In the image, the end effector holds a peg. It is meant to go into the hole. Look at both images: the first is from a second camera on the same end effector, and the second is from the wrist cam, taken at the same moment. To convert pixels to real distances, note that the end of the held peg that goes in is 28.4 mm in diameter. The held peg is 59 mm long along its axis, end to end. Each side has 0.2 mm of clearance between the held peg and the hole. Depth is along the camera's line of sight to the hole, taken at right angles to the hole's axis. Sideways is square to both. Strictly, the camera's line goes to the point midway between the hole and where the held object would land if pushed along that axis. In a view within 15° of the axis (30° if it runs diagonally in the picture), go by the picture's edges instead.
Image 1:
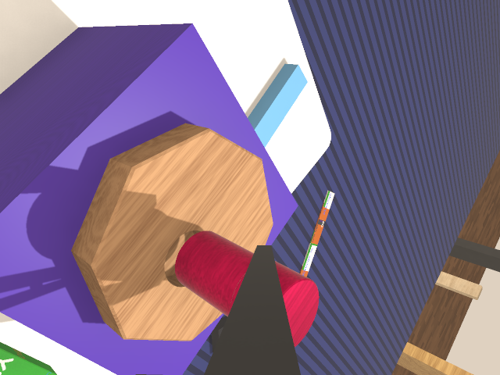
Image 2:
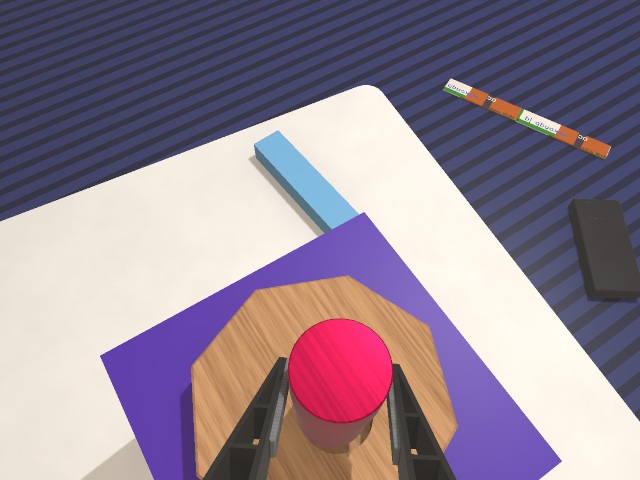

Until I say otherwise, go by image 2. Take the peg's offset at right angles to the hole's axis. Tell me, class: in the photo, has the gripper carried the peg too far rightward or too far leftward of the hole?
It has carried it too far leftward.
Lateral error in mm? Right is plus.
-2.2 mm
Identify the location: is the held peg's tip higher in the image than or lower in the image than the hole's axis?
Higher
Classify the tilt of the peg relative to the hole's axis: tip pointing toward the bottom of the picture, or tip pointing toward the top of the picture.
Up
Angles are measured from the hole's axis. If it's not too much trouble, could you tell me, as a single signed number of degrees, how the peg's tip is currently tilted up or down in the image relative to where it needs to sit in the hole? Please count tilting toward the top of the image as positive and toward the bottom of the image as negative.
+2°
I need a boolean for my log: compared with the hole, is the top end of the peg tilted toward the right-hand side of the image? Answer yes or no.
yes
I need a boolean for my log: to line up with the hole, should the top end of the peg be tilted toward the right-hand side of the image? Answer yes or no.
no
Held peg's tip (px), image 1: [199, 258]
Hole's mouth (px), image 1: [189, 258]
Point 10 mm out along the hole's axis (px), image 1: [202, 266]
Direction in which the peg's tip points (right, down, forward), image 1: [-0.70, -0.25, 0.67]
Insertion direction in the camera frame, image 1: [-0.72, -0.22, 0.66]
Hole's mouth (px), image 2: [336, 415]
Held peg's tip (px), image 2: [331, 408]
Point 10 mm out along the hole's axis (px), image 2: [337, 409]
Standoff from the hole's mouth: 7.1 mm
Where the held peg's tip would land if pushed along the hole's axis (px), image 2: [331, 412]
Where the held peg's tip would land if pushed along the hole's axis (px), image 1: [190, 254]
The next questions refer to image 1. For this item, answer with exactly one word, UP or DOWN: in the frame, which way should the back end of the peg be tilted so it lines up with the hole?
UP
